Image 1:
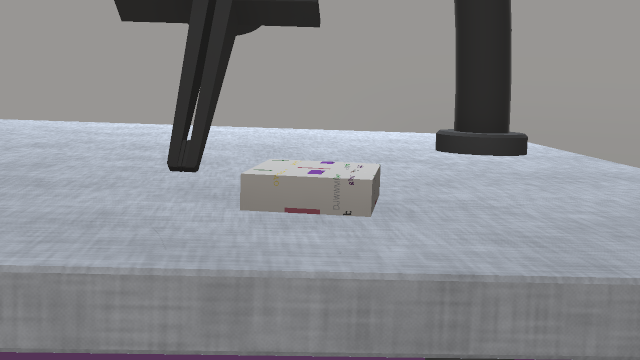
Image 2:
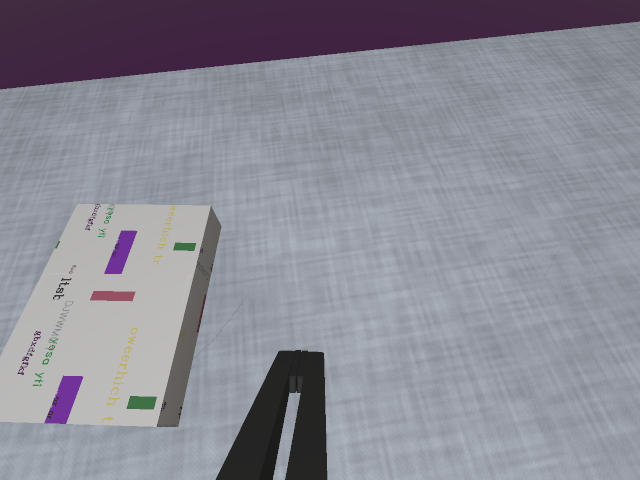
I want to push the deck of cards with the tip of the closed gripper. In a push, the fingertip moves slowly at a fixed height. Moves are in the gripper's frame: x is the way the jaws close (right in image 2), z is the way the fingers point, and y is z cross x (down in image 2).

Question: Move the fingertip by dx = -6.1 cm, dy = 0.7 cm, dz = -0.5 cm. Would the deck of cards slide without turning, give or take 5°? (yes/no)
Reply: no

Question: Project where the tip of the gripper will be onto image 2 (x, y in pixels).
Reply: [139, 374]

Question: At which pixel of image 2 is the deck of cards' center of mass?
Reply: [122, 302]

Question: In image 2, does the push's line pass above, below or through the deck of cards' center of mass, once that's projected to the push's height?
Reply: Below it
